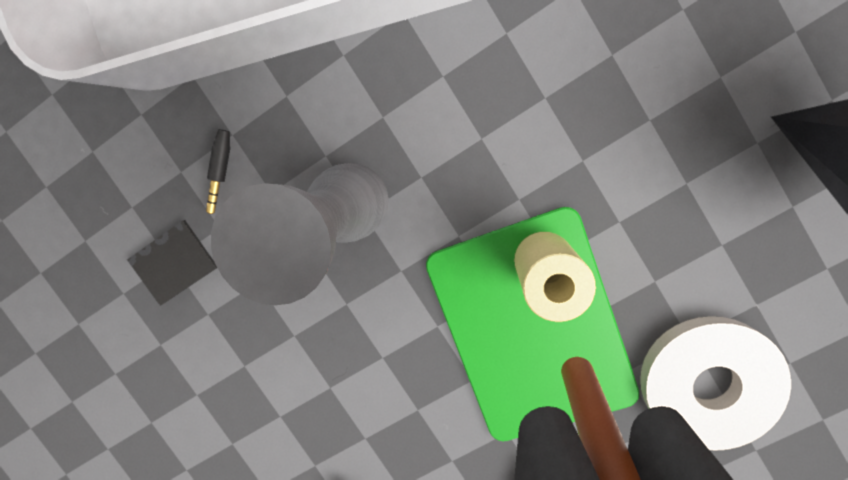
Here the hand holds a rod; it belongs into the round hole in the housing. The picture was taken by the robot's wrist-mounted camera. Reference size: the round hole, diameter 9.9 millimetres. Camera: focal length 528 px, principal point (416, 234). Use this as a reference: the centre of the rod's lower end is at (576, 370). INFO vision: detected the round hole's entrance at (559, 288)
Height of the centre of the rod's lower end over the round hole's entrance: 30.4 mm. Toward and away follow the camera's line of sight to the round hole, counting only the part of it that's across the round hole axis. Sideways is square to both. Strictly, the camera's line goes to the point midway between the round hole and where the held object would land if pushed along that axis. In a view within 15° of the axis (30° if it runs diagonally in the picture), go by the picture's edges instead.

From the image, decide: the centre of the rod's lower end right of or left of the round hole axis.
left
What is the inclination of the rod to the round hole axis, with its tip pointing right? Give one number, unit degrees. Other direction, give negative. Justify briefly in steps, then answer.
Tip at (576, 370)
30 mm back along its center line: (598, 431)
If it were straight, that would be at (603, 432)
The difference has a component of 4.3 px left
At about 4.8 px/mm, that's 4.3 / 4.8 = 0.9 mm
Its tail end leans asin(0.9 / 30) = 2° that way, so its tip points right
Answer: 2
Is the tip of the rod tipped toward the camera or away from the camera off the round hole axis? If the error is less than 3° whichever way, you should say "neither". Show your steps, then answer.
If it were straight, the rod would be seen about 27° from end-on
It's seen about 26° from end-on
Its tail end leans 27 - 26 = 1° toward the camera, so its tip points away from the camera
Answer: neither
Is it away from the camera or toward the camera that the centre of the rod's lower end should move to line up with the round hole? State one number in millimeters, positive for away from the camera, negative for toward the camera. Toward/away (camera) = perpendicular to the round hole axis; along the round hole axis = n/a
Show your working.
Tip at (576, 370), round hole at (559, 288)
Gap along the axis ≈ 30.4 mm
Pushed straight in, it lands at (559, 328)
Its miss has a component of 37.2 px away from the camera
Scale that way ≈ 3.0 px/mm
Offset = 37.2 / 3.0 = 12.4 mm
Answer: -12.4
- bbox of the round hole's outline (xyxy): [543, 273, 575, 303]
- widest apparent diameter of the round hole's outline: 32 px
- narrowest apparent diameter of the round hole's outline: 30 px
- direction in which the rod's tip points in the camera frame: [0.14, -0.19, 0.97]
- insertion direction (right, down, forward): [0.11, -0.19, 0.98]
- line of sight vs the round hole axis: 19°
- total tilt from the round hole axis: 2°
